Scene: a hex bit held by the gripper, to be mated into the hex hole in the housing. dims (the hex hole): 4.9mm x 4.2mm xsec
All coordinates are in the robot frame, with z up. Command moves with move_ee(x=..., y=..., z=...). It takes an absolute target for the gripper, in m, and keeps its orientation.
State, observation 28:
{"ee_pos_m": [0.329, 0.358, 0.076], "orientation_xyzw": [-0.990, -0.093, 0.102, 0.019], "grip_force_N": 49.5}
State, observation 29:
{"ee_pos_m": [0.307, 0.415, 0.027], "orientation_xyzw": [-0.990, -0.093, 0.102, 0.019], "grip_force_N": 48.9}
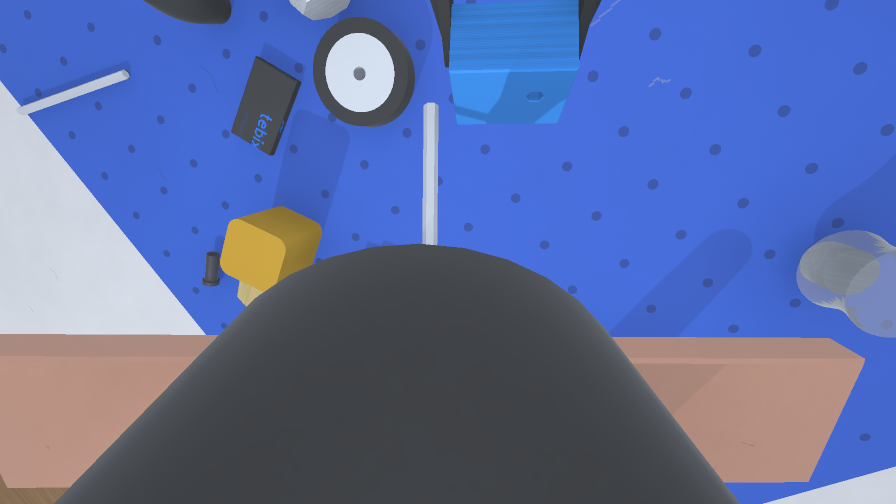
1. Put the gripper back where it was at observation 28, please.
move_ee(x=0.329, y=0.358, z=0.076)
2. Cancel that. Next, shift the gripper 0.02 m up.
move_ee(x=0.307, y=0.415, z=0.047)
